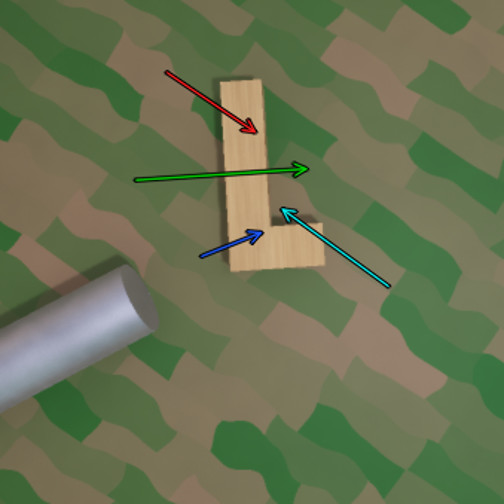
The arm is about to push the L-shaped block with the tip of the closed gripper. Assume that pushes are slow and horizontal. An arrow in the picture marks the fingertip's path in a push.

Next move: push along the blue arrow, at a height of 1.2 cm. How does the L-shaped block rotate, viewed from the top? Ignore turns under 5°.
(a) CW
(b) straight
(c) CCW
c
